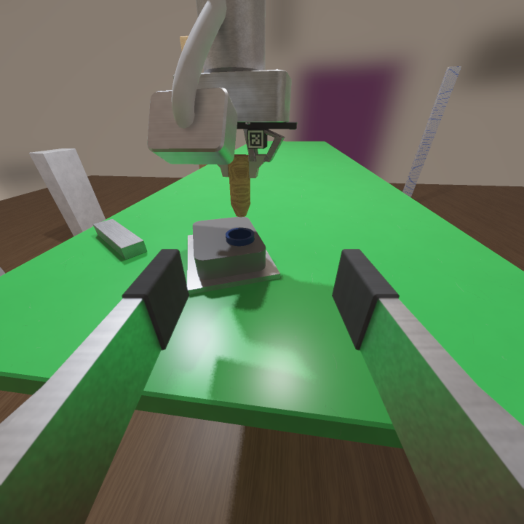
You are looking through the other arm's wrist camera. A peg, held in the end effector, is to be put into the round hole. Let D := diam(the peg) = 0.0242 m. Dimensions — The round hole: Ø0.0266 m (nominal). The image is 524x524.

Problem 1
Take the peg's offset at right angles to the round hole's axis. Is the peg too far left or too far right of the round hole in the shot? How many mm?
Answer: Right, 3 mm

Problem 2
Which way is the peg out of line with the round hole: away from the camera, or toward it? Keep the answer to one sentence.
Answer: It is out of line away from the camera.
